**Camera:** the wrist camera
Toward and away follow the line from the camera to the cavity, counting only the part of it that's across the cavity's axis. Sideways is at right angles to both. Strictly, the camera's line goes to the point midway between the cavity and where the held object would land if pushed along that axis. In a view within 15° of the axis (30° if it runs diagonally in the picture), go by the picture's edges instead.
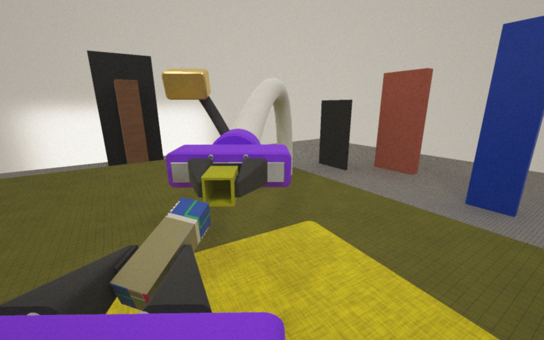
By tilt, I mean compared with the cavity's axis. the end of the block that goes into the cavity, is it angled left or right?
right
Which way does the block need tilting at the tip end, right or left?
Left
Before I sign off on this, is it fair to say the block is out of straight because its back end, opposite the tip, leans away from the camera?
Yes
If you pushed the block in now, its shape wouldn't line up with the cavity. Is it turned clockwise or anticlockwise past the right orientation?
It's turned clockwise past it.
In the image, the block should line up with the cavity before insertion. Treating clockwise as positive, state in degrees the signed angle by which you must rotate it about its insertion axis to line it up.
-6°
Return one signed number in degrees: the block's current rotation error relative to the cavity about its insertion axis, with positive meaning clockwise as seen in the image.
6
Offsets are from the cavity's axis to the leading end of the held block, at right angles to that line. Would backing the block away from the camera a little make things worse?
Yes
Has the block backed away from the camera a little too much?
Yes
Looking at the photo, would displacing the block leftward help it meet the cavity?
No
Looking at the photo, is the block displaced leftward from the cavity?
Yes
